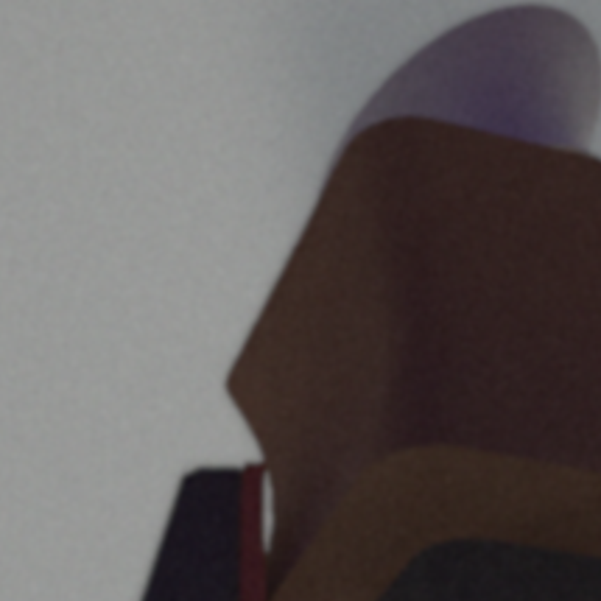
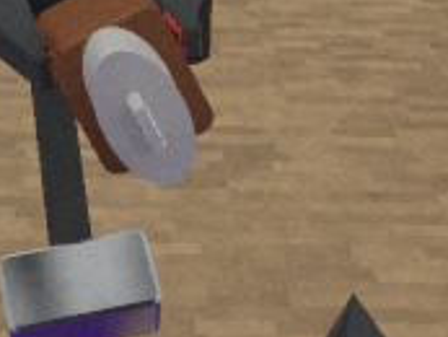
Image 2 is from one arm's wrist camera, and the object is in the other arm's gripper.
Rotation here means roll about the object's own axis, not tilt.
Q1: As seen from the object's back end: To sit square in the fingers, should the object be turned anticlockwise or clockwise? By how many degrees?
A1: 18° anticlockwise

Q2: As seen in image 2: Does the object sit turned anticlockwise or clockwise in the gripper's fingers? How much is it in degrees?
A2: 18° anticlockwise

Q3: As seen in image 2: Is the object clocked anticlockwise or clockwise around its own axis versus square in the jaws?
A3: anticlockwise

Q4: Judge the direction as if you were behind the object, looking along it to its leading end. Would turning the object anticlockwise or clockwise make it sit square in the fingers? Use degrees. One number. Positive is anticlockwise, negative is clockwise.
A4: 18

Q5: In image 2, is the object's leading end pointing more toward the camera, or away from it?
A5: toward
